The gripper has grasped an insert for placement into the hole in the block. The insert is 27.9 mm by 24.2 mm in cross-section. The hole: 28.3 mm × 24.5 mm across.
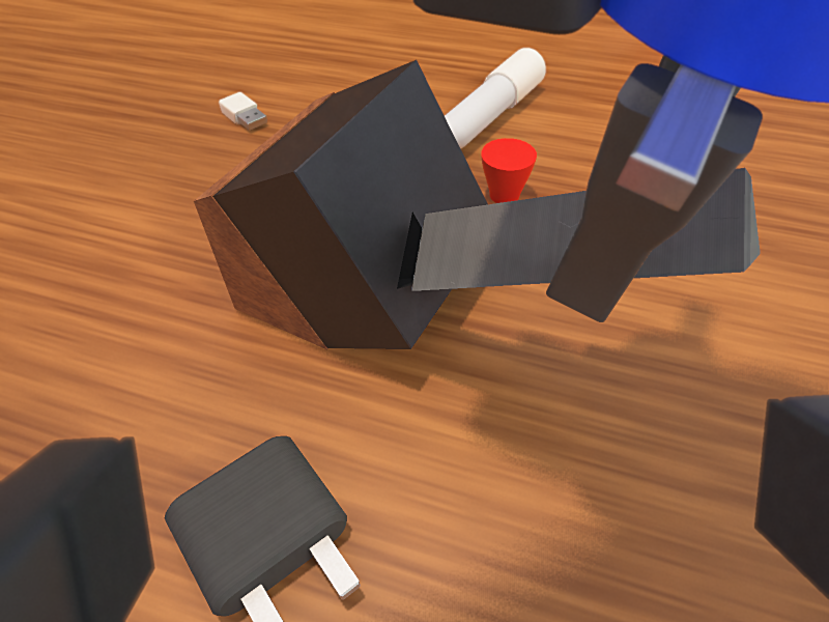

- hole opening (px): x=420, y=258
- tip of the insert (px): x=428, y=261
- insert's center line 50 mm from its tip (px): x=569, y=248
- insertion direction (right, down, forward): [-0.74, 0.03, 0.67]
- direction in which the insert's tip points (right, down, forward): [-0.82, 0.03, 0.58]
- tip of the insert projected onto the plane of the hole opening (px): x=421, y=262
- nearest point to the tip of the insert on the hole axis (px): x=427, y=257
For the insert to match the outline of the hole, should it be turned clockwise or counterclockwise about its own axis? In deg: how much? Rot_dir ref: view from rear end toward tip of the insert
counterclockwise, 1°
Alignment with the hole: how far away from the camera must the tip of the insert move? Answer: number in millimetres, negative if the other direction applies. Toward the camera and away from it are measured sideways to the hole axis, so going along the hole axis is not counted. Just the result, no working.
-0.7
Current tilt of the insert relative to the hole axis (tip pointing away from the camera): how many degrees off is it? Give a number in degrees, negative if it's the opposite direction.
-7
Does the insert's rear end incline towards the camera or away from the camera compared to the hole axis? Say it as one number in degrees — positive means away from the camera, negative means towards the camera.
+7
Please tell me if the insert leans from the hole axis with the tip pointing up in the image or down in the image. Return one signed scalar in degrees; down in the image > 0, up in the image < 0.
-1
